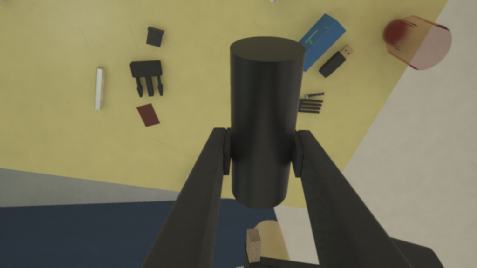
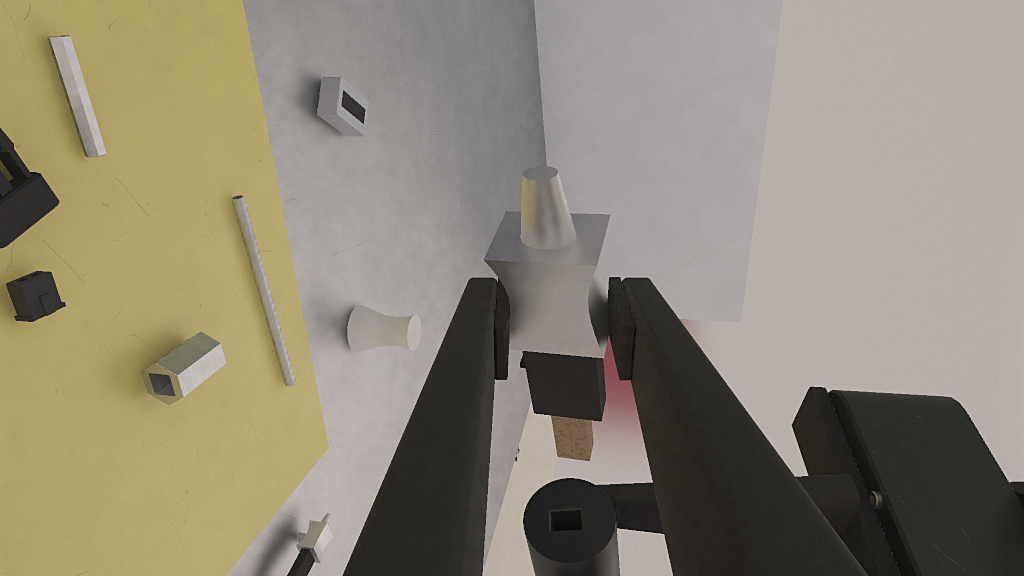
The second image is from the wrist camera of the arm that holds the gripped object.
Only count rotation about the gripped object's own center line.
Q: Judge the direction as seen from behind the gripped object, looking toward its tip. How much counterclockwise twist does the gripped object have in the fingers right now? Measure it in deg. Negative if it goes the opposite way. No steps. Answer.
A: -14
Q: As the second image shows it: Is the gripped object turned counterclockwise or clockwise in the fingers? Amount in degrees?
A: clockwise, 14 deg
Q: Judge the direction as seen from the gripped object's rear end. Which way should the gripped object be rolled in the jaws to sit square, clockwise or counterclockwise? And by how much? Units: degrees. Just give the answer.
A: counterclockwise, 14 deg
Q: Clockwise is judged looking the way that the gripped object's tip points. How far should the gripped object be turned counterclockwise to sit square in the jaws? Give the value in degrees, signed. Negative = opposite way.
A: 14
